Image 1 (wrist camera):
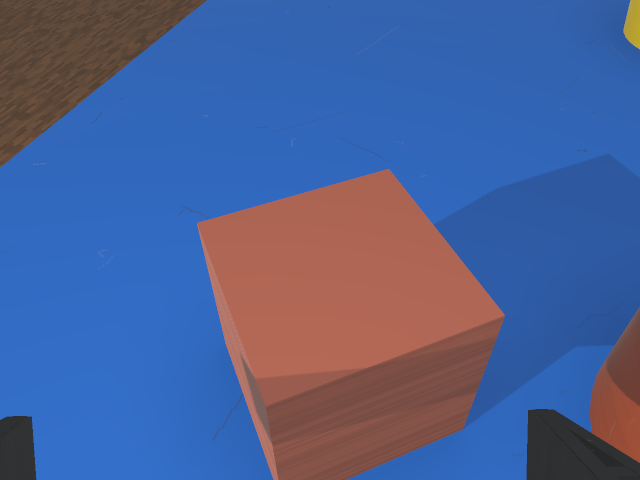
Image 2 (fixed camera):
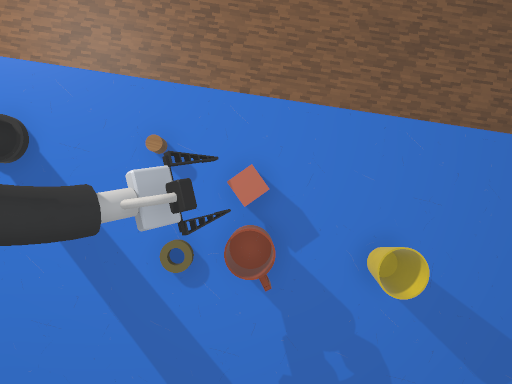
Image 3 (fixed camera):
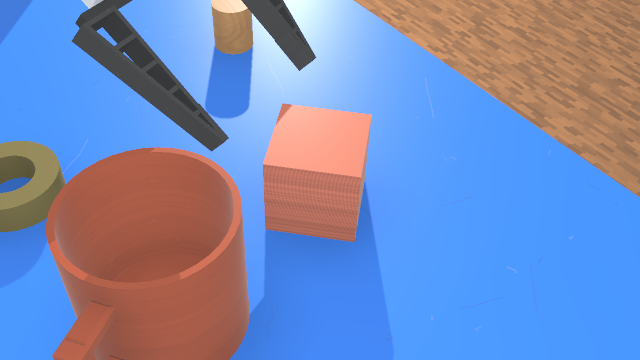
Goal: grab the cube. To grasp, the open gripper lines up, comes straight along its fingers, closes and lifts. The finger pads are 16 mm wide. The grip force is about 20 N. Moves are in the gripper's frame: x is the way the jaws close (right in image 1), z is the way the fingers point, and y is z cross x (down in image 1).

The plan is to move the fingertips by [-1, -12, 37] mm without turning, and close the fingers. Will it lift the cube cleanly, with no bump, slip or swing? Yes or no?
No

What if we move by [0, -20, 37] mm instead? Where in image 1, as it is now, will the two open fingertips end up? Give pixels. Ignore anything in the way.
[106, 303] and [473, 298]
